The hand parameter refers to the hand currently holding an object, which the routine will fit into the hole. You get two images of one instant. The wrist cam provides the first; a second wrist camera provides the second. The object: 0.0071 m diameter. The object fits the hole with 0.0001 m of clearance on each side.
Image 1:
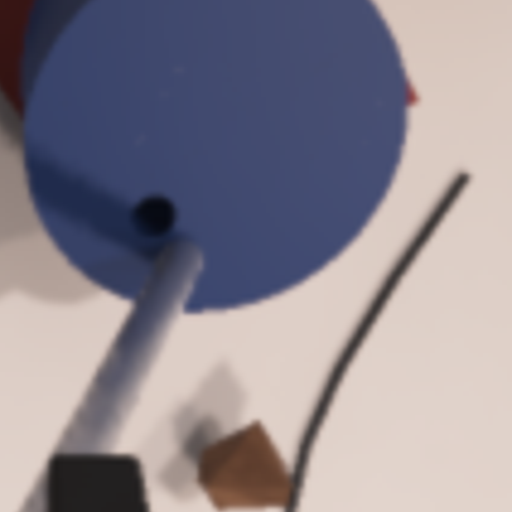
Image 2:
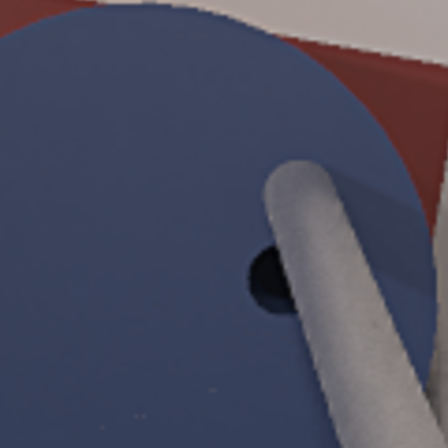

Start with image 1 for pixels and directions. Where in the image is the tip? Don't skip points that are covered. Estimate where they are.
(181, 259)
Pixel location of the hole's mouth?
(153, 216)
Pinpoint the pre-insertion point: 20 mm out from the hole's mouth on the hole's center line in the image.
(164, 278)
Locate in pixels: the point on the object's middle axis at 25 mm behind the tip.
(150, 321)
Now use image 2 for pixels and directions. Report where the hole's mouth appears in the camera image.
(283, 279)
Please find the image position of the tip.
(298, 193)
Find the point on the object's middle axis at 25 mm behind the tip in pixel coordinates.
(332, 285)
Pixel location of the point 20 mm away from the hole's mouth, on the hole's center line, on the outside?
(279, 297)
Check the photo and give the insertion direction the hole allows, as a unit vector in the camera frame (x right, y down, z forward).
[-0.12, 0.08, 0.99]
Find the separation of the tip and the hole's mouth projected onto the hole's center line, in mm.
1.3 mm
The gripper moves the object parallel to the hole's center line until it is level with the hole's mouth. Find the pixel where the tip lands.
(299, 193)
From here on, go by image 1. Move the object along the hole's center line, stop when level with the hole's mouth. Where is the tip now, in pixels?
(181, 256)
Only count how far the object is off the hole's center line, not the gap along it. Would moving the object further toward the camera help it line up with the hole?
Yes
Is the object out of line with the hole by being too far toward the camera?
No
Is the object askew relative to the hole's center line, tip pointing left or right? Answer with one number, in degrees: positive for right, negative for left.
15
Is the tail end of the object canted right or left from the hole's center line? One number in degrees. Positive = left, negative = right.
15
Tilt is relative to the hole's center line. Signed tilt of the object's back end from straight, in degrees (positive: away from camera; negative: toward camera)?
-11°
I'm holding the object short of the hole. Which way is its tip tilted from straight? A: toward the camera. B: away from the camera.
B
